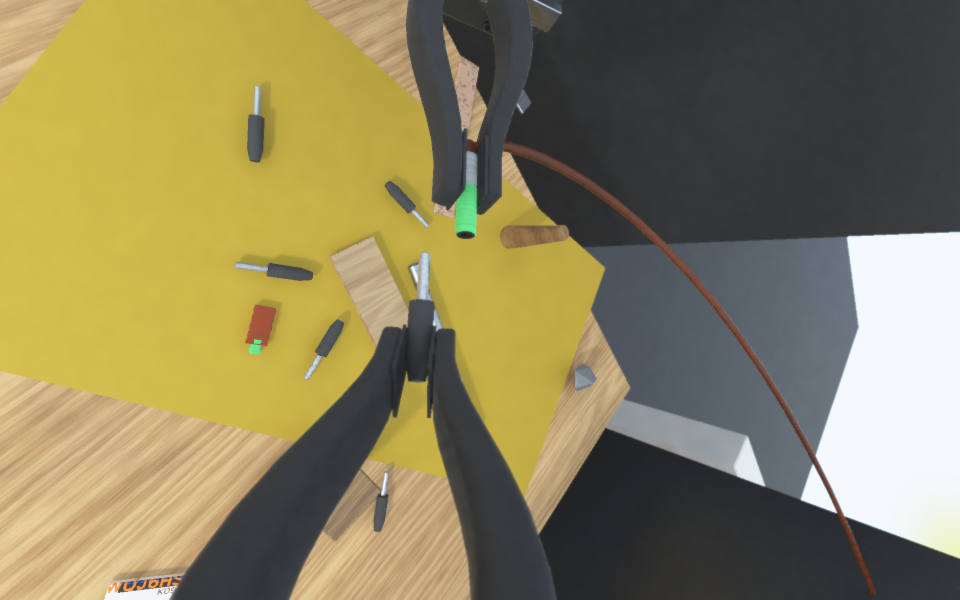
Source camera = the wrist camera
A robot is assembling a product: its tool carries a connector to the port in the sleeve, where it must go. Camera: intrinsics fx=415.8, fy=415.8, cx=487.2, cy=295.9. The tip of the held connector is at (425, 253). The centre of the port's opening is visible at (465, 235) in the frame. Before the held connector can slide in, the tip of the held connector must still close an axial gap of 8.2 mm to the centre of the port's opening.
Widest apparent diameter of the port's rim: 12 px
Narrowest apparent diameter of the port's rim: 5 px
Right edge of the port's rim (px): (471, 235)
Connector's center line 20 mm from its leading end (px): (421, 308)
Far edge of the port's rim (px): (465, 237)
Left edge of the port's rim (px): (459, 234)
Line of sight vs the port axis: 65°
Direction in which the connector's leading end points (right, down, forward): [0.01, -0.96, 0.29]
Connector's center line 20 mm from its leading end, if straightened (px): (421, 308)
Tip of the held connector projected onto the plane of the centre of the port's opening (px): (426, 231)

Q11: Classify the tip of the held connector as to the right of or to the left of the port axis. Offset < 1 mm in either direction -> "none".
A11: Left

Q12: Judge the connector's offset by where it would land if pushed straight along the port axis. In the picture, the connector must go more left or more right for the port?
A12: More right

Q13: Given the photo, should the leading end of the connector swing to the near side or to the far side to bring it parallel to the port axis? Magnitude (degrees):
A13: 0°
